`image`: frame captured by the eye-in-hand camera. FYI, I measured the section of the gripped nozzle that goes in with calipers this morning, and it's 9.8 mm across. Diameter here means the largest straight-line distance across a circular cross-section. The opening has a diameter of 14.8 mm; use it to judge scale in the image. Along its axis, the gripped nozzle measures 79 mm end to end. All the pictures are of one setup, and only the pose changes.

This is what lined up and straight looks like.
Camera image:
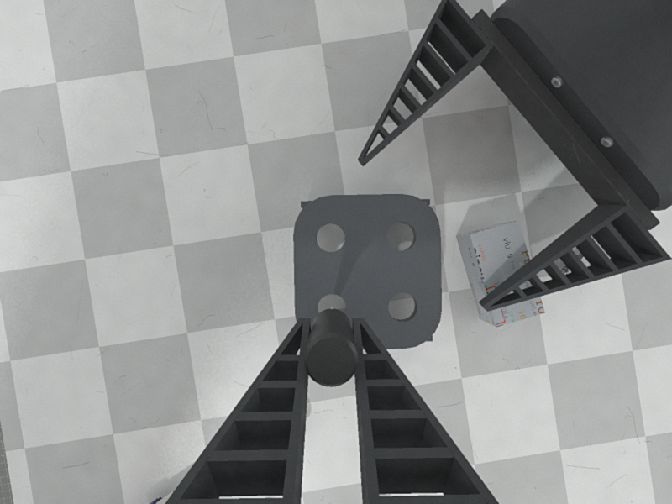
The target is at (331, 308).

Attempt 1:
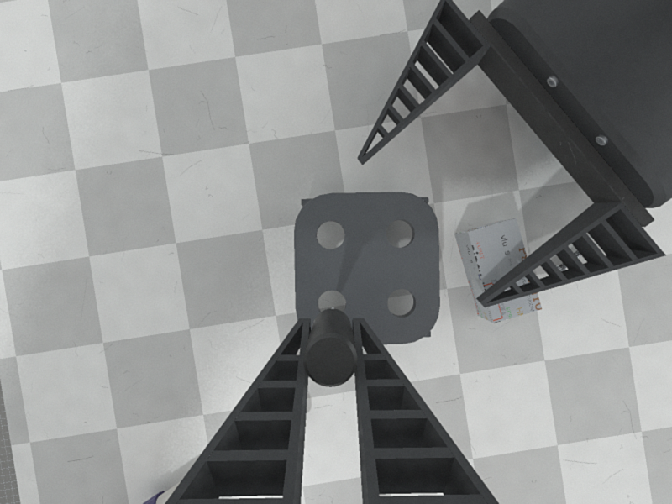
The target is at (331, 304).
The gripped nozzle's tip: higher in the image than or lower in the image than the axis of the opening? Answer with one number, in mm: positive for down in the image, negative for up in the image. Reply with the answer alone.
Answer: 1.6
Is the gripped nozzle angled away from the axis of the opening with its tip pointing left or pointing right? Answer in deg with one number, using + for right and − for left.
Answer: 0
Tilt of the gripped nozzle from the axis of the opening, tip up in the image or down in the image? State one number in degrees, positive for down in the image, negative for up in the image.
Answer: 0
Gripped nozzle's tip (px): (332, 309)
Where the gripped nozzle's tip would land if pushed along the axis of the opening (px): (333, 307)
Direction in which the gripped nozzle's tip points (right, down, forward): [0.00, -0.01, 1.00]

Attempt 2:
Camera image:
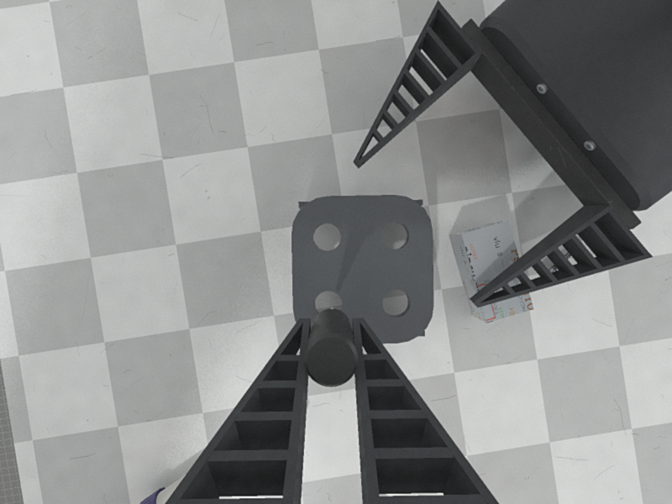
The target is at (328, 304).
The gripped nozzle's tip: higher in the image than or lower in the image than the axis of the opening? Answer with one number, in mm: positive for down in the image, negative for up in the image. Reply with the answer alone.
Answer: 0.7
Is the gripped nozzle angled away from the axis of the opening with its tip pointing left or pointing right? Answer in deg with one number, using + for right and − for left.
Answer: 0
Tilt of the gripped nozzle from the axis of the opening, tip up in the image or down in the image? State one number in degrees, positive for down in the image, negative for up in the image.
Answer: 0
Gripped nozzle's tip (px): (331, 309)
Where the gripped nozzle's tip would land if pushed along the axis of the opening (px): (332, 306)
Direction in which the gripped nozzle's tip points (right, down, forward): [-0.01, -0.01, 1.00]

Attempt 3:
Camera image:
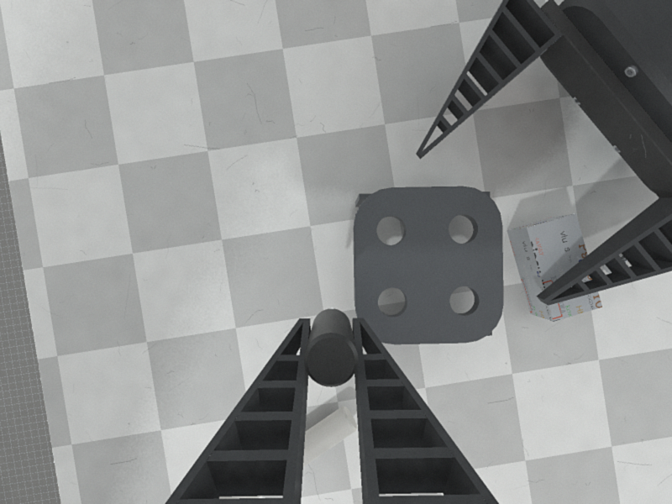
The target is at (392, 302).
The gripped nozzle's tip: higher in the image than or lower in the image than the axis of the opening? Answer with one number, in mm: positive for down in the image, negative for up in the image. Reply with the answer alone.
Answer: 3.5
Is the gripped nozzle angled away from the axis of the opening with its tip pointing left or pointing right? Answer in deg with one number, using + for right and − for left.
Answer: 0
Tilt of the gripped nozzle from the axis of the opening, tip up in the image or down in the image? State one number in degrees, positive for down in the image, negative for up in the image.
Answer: 0
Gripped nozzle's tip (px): (331, 309)
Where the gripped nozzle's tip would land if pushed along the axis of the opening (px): (331, 309)
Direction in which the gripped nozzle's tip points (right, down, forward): [-0.01, -0.01, 1.00]

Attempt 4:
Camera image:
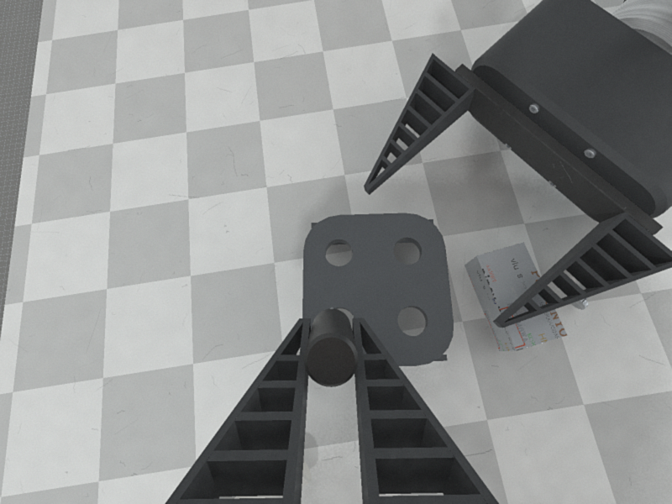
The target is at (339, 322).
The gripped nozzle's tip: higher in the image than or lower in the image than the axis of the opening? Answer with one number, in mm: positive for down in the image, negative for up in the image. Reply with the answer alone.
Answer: -5.9
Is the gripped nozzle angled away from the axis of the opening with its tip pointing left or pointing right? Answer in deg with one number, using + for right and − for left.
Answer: -3
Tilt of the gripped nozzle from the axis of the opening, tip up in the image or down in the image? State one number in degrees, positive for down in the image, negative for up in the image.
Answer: -17
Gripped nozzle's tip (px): (331, 309)
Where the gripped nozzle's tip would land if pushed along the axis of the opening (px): (332, 310)
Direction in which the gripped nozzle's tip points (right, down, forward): [-0.01, -0.01, 1.00]

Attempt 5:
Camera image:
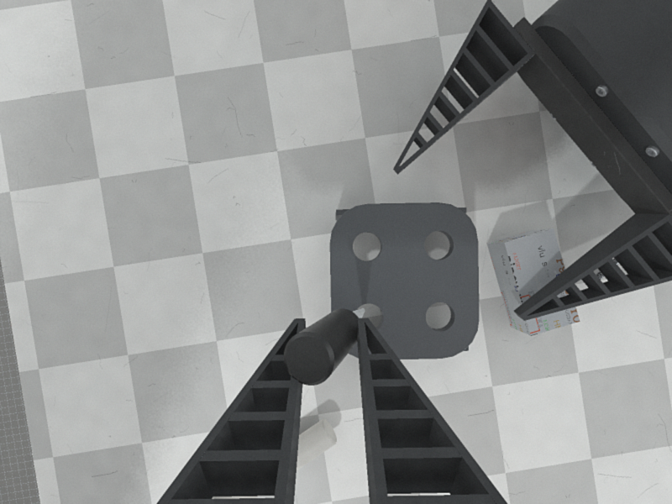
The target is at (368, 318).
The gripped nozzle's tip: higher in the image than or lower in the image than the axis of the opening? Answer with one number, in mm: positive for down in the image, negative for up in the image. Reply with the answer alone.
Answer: -4.5
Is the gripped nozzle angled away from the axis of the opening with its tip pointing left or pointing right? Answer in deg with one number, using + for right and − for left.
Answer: 16
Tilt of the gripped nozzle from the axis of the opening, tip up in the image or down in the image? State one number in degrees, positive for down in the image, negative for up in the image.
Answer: 0
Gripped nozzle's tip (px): (363, 310)
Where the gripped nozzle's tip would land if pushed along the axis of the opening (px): (362, 309)
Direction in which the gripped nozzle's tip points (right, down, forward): [0.26, -0.01, 0.96]

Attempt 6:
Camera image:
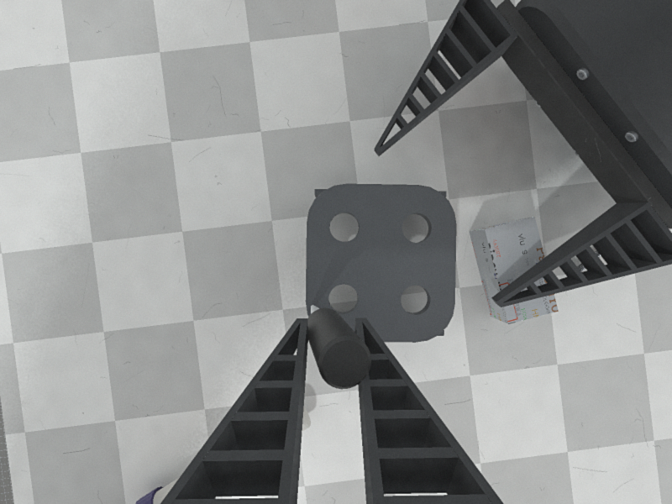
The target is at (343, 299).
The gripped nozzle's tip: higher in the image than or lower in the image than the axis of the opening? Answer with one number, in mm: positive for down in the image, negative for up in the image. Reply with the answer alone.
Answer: 3.8
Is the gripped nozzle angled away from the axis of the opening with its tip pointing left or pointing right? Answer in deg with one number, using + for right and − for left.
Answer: -10
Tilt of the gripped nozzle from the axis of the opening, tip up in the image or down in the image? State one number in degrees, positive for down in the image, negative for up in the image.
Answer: -2
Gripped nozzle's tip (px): (312, 307)
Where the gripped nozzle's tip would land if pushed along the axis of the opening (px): (312, 306)
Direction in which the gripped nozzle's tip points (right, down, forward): [-0.18, -0.04, 0.98]

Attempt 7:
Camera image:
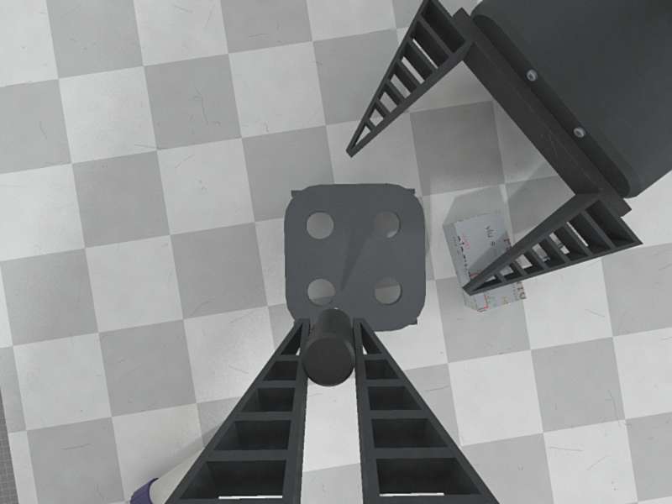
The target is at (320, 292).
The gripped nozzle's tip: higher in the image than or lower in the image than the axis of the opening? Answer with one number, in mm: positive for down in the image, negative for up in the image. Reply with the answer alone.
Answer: 7.1
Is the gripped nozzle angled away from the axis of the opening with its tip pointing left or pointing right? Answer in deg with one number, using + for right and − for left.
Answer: 2
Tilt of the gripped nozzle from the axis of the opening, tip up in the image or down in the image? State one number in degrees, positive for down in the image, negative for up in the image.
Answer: 0
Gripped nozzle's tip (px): (335, 309)
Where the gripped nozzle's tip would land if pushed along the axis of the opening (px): (335, 306)
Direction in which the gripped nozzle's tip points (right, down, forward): [0.02, 0.00, 1.00]
